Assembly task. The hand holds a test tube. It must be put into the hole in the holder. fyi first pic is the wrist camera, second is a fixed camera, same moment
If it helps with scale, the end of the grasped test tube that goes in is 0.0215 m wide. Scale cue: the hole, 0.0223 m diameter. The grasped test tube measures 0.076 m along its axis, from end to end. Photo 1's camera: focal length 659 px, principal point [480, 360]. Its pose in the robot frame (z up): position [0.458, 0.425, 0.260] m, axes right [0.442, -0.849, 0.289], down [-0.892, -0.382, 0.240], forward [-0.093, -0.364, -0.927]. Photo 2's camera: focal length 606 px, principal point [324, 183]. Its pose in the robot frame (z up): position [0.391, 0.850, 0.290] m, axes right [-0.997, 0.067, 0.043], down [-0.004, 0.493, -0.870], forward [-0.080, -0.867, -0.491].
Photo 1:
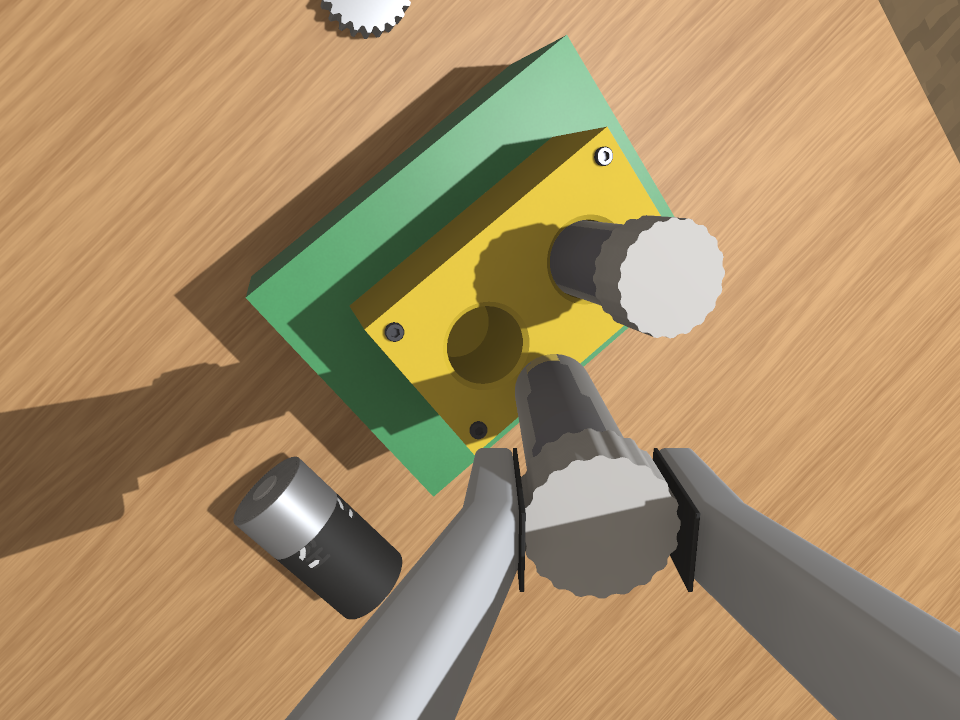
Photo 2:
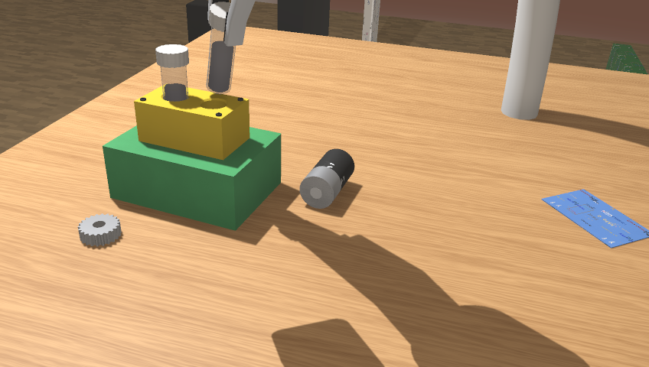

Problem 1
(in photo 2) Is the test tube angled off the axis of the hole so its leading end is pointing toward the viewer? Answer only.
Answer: No
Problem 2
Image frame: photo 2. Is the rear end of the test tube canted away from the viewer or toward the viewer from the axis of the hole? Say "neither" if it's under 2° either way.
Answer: Toward
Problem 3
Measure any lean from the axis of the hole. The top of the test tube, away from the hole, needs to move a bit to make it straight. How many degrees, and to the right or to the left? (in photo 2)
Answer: 7° to the left
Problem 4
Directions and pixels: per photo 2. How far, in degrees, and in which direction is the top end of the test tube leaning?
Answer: 7° to the right
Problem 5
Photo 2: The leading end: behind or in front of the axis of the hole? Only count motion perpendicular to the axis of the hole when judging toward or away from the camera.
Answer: Behind
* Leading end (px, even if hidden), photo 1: [553, 390]
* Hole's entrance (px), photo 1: [487, 346]
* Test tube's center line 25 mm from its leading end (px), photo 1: [563, 421]
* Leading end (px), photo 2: [218, 87]
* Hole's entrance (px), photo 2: [213, 103]
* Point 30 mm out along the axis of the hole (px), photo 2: [211, 69]
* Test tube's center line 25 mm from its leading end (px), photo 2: [220, 63]
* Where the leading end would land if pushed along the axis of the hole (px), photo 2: [218, 94]
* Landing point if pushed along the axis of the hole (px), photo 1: [544, 383]
